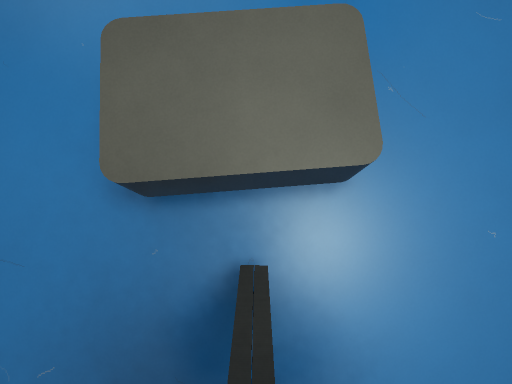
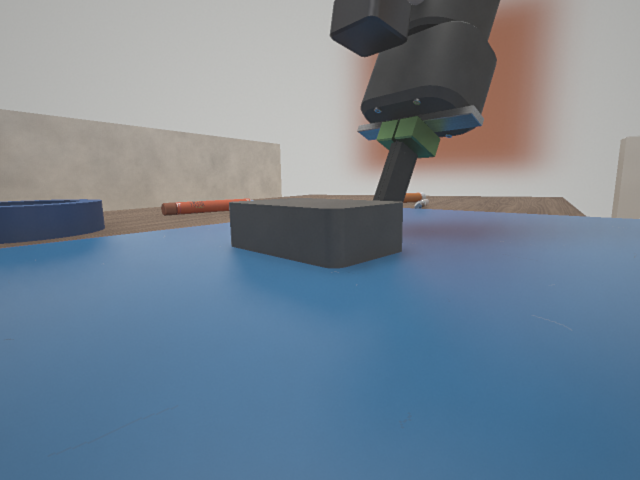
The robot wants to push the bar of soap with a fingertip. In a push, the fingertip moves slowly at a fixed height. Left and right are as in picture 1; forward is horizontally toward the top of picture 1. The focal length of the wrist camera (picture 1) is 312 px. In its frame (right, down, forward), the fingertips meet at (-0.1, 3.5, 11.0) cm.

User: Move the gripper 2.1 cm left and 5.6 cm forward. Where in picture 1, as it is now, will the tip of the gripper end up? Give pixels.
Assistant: (198, 139)

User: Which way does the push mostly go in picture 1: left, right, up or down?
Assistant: up

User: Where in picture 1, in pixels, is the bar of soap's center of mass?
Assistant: (239, 106)

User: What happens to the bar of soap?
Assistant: It slides, and turns clockwise by about 25° (seen from above).
